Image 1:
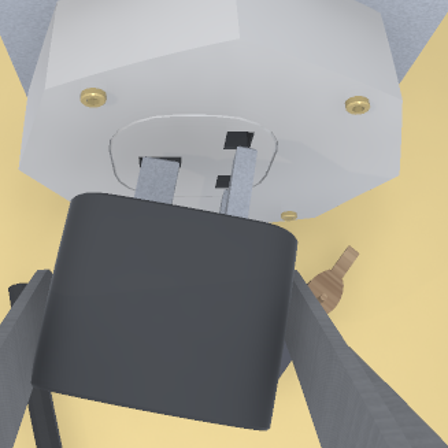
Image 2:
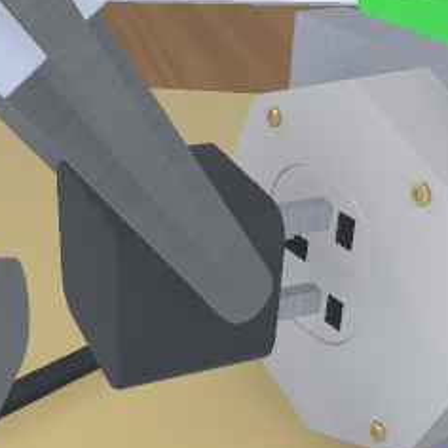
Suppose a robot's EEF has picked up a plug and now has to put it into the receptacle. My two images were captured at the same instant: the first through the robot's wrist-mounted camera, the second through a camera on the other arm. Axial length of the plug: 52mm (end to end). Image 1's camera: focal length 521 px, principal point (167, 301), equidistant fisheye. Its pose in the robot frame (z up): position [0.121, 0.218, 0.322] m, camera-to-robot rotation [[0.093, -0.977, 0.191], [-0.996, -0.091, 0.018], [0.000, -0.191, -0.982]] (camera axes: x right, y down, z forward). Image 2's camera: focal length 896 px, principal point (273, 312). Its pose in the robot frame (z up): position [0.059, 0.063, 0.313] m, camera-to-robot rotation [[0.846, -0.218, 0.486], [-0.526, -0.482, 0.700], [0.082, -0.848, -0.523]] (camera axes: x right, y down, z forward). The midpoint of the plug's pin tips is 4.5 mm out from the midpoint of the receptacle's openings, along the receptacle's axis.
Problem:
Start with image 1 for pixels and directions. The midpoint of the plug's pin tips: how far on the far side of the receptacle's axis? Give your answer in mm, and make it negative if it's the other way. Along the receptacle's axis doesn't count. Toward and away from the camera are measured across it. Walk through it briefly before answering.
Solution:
Image 1: tip at (195, 167), receptacle at (192, 162)
Image 2: tip at (302, 237), receptacle at (313, 256)
Let g be the gap along the axis, d the offset away from image 1's camera, and s the offset to the right in image 1
s ≈ 0.6 mm
In image 1 it looks 1.2 mm out along the axis: 0.9 g + 0.44 d = 1.2
In image 2 it looks -5.0 mm across the axis (down is positive): 0.85 d + 0.53 s = -5.0
Solving: g = 4.4 mm, d = -6.3 mm
Final answer: -6.3
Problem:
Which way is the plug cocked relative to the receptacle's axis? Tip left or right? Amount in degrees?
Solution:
Right, 11°
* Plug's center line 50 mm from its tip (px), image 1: (152, 397)
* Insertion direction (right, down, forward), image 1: [0.00, -0.98, 0.19]
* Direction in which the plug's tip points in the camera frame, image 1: [0.18, -0.97, 0.18]
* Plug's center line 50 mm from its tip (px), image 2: (97, 271)
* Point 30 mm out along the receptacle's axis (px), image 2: (211, 286)
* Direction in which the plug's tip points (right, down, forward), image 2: [0.89, -0.18, 0.42]
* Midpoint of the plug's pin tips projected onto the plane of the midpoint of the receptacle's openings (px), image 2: (317, 233)
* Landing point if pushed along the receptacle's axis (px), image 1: (194, 150)
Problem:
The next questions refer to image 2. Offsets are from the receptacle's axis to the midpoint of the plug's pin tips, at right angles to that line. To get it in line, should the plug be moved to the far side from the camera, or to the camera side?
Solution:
To the far side from the camera, 3.8 mm.
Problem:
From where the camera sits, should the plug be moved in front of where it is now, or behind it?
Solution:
behind
